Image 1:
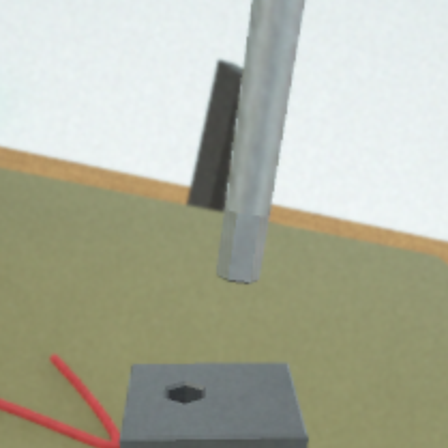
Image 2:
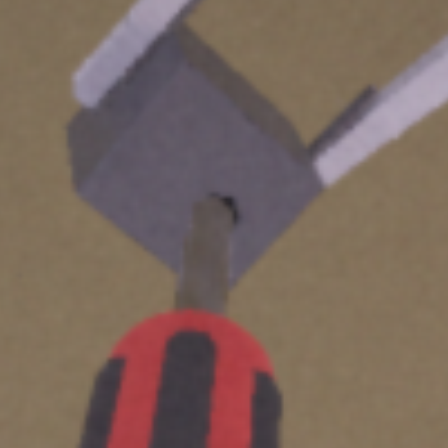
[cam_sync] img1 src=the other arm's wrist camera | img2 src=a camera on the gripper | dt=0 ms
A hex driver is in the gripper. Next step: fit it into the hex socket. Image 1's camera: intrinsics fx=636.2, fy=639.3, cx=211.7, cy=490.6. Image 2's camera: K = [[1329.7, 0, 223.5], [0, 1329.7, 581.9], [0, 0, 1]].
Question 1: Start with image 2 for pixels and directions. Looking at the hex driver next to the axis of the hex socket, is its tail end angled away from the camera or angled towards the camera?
Towards
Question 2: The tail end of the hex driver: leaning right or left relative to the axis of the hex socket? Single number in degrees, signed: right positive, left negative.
-10
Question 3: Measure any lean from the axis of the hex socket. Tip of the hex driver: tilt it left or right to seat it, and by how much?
Left by 10°
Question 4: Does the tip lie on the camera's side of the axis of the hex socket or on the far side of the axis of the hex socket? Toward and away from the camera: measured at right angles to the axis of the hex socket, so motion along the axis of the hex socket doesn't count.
Camera's side
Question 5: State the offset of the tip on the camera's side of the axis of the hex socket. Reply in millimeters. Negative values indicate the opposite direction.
9.6
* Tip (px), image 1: x=237, y=279
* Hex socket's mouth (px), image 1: x=185, y=391
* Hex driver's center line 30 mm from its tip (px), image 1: x=270, y=52
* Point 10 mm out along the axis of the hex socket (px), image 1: x=183, y=341
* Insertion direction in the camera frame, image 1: [0.00, 0.80, 0.61]
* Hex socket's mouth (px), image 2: x=217, y=216
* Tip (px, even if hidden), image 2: x=211, y=217
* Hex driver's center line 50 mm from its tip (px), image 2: x=191, y=377
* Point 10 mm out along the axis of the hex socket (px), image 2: x=226, y=240
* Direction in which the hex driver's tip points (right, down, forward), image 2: [0.04, -0.60, 0.80]
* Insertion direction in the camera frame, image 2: [-0.14, -0.60, 0.79]
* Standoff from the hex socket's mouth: 22.1 mm
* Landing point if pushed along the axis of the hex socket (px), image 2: x=193, y=165
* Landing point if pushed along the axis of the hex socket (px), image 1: x=234, y=401
